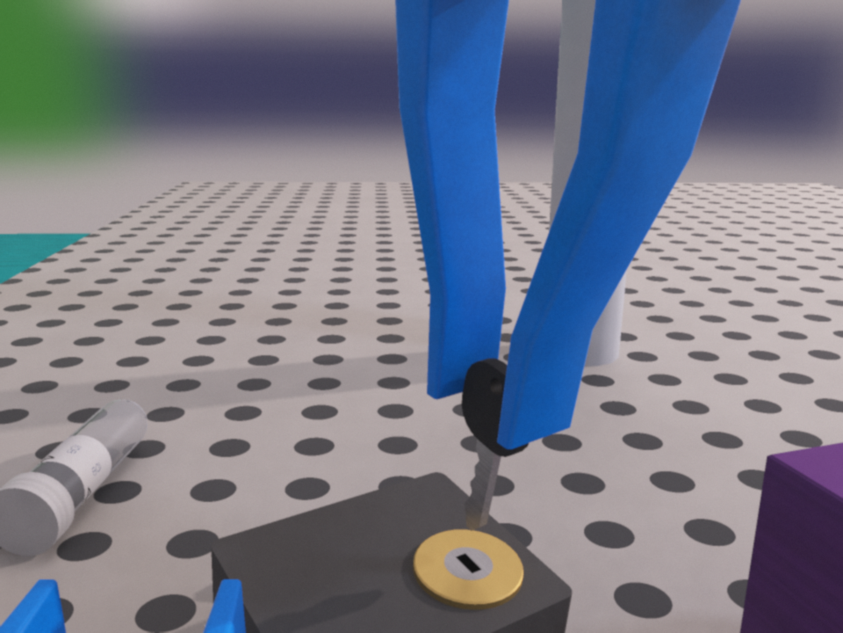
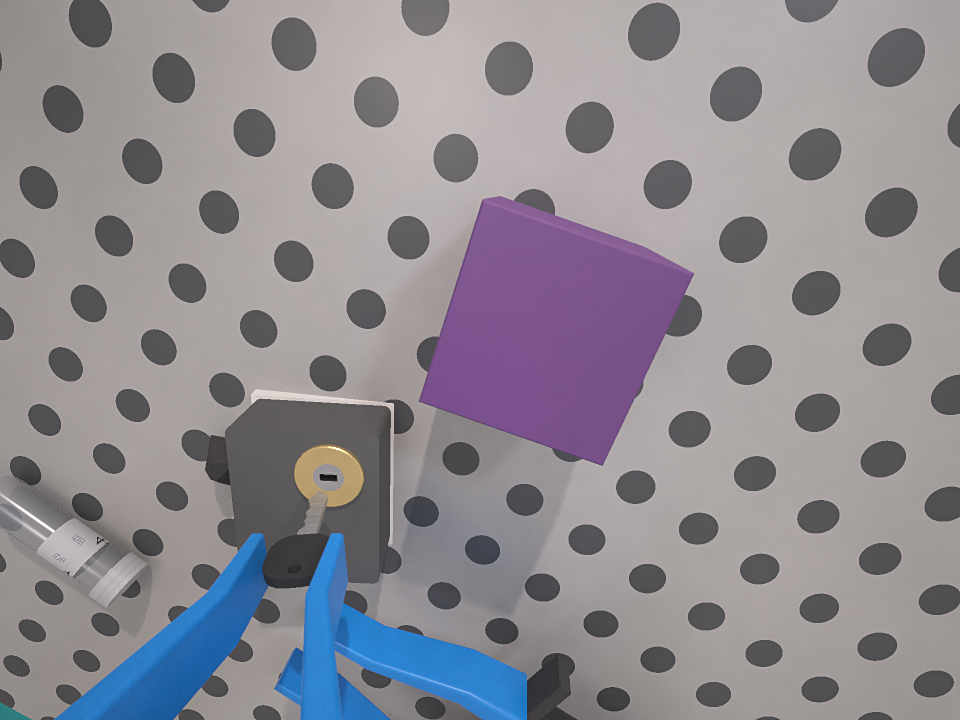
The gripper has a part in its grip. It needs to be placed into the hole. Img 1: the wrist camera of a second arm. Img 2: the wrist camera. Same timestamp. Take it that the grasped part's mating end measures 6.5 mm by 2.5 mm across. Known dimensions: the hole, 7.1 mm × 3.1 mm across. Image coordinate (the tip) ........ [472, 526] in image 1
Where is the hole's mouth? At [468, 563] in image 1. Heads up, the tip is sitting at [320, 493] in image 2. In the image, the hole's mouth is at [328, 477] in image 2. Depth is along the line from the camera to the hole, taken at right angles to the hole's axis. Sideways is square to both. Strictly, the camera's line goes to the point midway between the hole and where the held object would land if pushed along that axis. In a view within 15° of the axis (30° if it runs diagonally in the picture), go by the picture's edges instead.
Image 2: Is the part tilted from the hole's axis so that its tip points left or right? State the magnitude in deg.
6° left
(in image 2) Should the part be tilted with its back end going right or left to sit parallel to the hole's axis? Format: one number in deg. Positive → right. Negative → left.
-6
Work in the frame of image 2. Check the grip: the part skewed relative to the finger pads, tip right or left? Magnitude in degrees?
6° left
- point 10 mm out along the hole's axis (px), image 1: [472, 531]
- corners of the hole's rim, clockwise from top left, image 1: [455, 557], [465, 553], [481, 569], [471, 573]
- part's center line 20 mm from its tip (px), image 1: [485, 463]
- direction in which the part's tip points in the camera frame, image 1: [-0.12, 0.88, 0.46]
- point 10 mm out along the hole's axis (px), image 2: [321, 491]
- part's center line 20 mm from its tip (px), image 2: [309, 526]
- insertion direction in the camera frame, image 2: [0.00, -0.32, 0.95]
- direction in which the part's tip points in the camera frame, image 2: [-0.11, -0.33, 0.94]
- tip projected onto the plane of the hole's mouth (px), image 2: [328, 477]
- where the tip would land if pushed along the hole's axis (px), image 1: [468, 563]
